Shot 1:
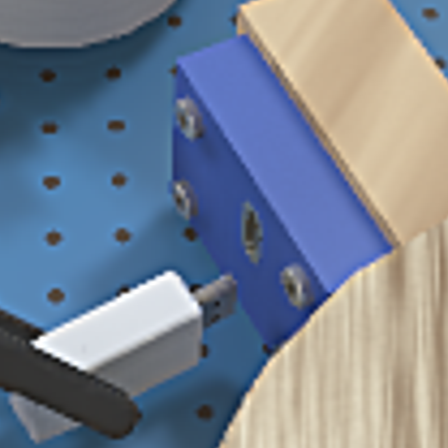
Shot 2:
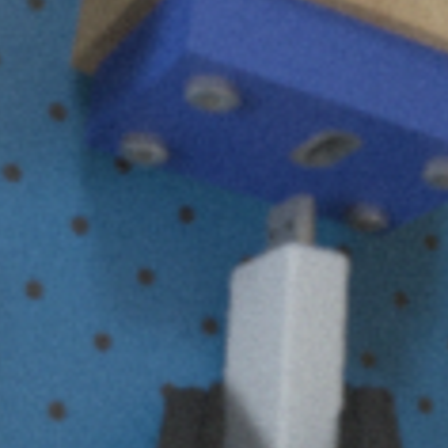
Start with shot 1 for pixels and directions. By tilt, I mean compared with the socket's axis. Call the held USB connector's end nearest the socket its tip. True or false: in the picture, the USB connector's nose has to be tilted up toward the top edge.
False
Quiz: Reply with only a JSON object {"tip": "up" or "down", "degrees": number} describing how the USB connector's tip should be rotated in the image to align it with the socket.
{"tip": "down", "degrees": 4}
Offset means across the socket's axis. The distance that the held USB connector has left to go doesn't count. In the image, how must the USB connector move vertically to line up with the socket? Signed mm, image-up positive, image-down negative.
+6.3 mm
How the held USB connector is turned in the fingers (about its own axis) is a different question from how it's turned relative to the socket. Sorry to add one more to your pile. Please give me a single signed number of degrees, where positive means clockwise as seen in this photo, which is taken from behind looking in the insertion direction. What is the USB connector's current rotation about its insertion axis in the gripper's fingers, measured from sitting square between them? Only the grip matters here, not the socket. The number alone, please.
30
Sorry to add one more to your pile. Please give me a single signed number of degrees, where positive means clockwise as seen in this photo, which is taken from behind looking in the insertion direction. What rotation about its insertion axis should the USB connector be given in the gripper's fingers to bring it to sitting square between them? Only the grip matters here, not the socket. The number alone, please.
-30
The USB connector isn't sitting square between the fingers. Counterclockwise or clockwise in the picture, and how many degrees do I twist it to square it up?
Counterclockwise, 30°
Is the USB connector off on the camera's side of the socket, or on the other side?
the other side
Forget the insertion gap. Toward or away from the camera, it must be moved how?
Toward the camera
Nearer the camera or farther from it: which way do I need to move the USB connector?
Nearer the camera.
